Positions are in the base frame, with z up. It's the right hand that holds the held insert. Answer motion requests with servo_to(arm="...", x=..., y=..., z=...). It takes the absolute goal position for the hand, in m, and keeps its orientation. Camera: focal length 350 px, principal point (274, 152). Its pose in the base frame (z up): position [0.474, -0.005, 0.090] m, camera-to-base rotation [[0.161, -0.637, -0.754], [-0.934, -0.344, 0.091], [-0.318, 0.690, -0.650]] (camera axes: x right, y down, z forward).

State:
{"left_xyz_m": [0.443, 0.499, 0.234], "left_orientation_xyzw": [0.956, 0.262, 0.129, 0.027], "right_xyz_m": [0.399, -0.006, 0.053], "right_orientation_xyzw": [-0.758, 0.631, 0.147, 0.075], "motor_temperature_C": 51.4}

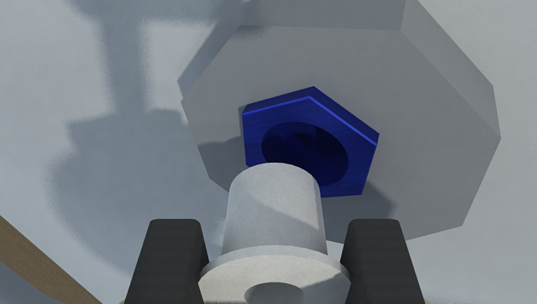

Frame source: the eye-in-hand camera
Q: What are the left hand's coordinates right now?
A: [0.443, 0.499, 0.234]
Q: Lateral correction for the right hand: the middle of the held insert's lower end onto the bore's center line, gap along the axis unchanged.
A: servo_to(arm="right", x=0.406, y=-0.010, z=0.053)
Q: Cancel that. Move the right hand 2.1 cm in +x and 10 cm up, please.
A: servo_to(arm="right", x=0.420, y=-0.006, z=0.153)
